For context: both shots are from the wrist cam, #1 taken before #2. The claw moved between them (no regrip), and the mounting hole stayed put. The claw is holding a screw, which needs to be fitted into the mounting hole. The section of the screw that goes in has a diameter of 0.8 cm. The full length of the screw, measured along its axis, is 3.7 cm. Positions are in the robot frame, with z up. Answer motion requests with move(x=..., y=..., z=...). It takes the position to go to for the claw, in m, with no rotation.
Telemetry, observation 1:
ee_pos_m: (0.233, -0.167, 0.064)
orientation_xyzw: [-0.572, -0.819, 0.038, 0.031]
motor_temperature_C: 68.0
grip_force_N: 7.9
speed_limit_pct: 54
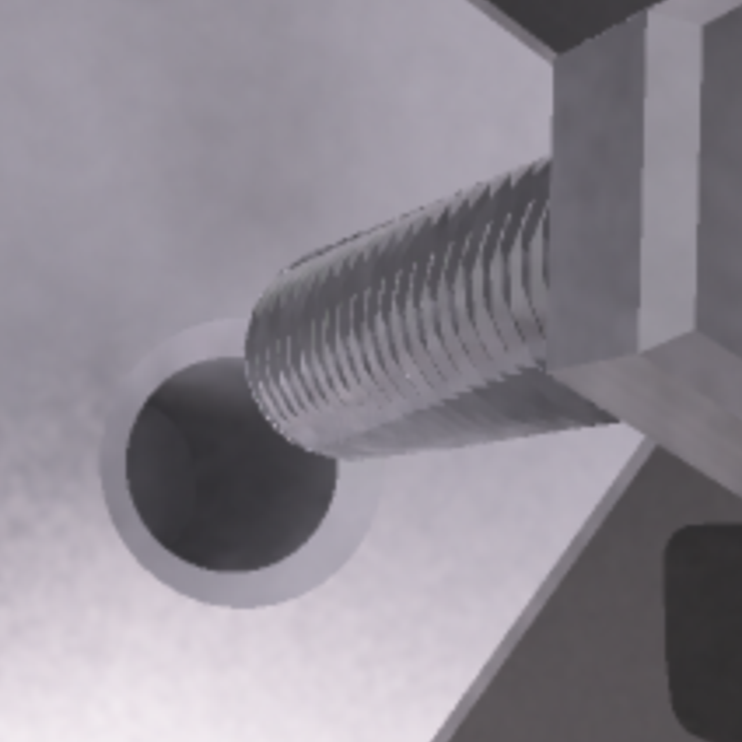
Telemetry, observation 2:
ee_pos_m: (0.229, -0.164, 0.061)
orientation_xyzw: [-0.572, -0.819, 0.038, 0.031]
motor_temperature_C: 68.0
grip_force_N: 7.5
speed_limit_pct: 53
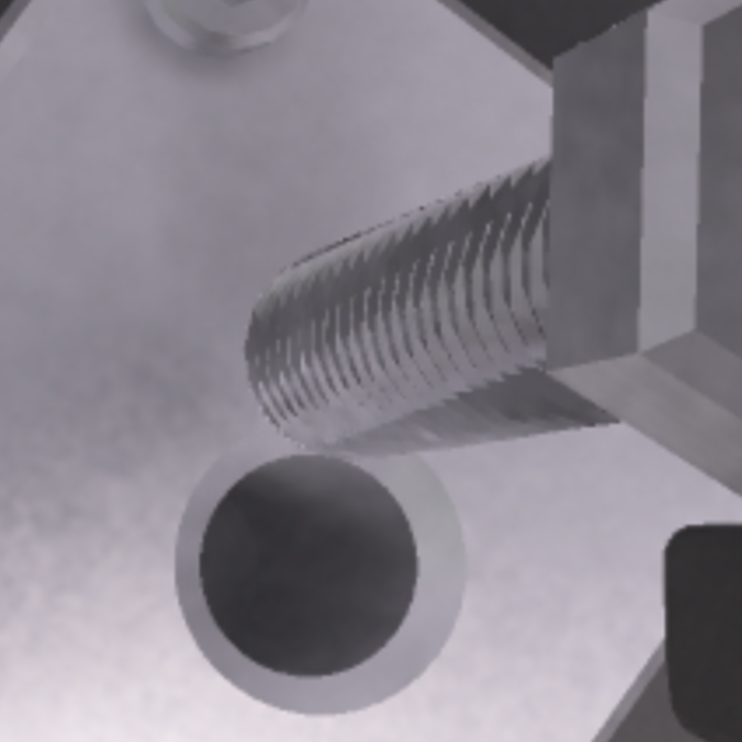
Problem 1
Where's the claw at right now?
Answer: (0.229, -0.164, 0.061)
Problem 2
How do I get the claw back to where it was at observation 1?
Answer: move(x=0.233, y=-0.167, z=0.064)
